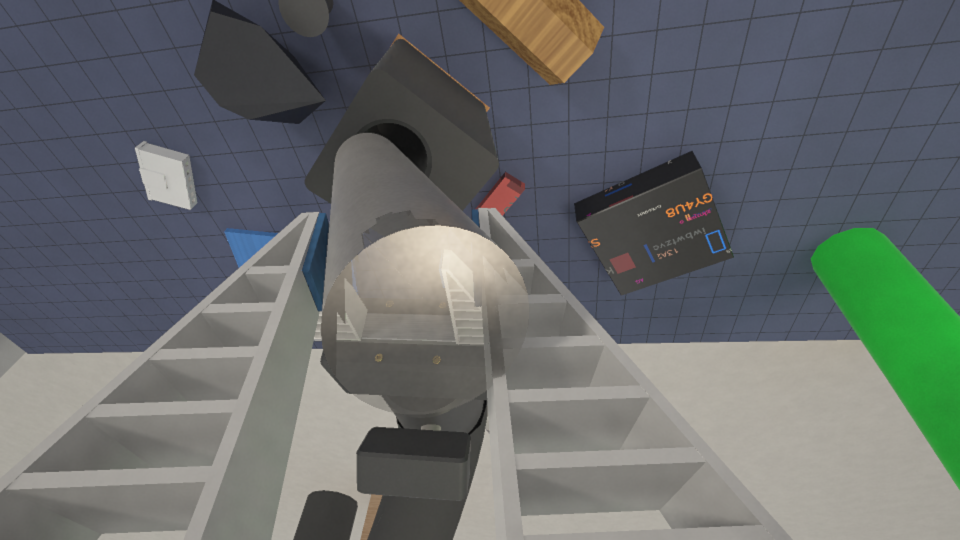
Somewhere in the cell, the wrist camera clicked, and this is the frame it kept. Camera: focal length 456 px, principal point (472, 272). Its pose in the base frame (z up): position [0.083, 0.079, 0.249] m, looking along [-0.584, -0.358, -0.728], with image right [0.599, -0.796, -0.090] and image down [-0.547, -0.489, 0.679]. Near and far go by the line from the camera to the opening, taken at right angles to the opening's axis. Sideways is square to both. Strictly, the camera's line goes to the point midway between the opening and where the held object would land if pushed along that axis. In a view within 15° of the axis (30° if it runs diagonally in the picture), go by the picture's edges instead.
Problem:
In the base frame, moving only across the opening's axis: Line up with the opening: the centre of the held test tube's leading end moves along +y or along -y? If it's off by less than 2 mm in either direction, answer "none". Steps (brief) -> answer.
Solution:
Move right ≈ 6.9 mm, along [0.21, -0.98, -0.05]
Move to the far side ≈ -3.4 mm, along [-0.96, -0.21, 0.20]
y: 6.9 × -0.98 + -3.4 × -0.21 = -6.0 mm
=> -y
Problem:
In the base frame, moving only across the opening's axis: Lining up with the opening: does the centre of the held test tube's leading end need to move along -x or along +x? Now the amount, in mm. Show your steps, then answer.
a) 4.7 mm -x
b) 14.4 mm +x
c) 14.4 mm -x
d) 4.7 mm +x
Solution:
Move right ≈ 6.9 mm, along [0.21, -0.98, -0.05]
Move to the far side ≈ -3.4 mm, along [-0.96, -0.21, 0.20]
x: 6.9 × 0.21 + -3.4 × -0.96 = 4.7 mm
=> d
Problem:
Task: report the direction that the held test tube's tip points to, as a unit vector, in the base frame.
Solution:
[-0.49, 0.06, -0.87]
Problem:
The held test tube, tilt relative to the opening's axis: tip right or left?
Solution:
left
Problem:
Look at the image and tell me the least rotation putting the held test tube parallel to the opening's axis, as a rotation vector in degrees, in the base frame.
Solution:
[-3, -17, 1]
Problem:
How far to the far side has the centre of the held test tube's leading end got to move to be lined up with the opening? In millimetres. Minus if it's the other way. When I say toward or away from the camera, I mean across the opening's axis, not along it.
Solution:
-3.4
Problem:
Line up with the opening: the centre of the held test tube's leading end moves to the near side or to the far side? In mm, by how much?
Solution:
3.4 mm to the near side
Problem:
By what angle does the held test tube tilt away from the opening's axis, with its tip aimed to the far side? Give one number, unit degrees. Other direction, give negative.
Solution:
16
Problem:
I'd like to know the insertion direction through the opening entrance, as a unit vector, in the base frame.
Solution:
[-0.21, 0.00, -0.98]
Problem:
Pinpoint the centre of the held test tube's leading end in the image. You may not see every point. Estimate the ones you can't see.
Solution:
(369, 167)
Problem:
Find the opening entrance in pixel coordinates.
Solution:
(391, 160)
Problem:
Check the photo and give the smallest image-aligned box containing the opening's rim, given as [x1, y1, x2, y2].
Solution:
[354, 124, 427, 194]
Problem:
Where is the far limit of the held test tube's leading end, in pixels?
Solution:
(360, 195)
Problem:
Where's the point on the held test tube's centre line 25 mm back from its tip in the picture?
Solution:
(373, 178)
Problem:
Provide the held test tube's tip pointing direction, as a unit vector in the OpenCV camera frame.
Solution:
[-0.26, -0.35, 0.90]
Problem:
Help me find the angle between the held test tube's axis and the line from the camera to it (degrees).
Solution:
9
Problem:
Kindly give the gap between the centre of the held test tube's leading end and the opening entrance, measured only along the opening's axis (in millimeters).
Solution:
6.5
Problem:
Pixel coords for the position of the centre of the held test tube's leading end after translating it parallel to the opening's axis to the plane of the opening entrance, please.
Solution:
(371, 161)
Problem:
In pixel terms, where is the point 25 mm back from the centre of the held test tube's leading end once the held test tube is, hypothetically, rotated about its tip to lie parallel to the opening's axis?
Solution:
(358, 193)
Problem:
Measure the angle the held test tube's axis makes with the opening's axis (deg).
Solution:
18
